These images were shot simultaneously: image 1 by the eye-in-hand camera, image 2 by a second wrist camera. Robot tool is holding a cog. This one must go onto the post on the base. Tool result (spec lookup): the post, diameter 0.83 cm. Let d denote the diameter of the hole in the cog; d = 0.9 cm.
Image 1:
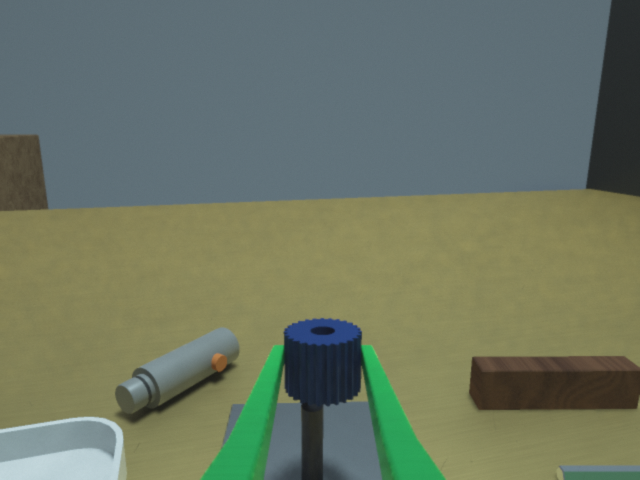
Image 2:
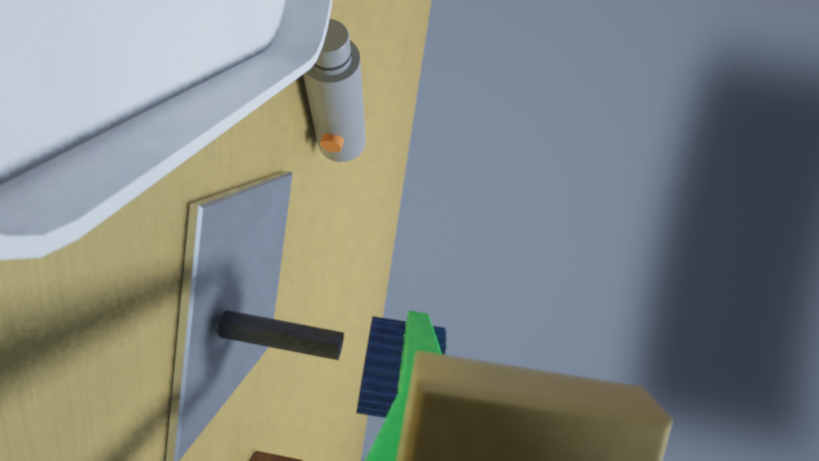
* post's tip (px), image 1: (312, 405)
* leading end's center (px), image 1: (322, 387)
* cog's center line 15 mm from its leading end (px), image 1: (322, 348)
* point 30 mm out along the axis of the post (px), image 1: (312, 330)
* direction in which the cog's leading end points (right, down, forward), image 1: [0.00, 0.99, 0.17]
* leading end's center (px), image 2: (364, 363)
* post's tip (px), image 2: (340, 346)
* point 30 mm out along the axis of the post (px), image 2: (442, 365)
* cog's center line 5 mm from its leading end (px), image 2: (381, 366)
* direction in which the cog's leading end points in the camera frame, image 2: [-0.99, -0.16, -0.03]
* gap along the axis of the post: 7.6 mm
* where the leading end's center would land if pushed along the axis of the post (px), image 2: (338, 358)
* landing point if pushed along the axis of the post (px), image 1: (322, 405)
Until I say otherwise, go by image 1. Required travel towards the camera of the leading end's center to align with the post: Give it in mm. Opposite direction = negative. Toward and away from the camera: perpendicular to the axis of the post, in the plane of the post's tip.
0.0
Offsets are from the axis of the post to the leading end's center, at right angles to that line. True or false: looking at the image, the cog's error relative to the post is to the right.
True
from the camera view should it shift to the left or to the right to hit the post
to the left
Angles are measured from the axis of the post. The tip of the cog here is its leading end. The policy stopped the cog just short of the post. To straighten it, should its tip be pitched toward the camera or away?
Its tip should be pitched away from the camera.
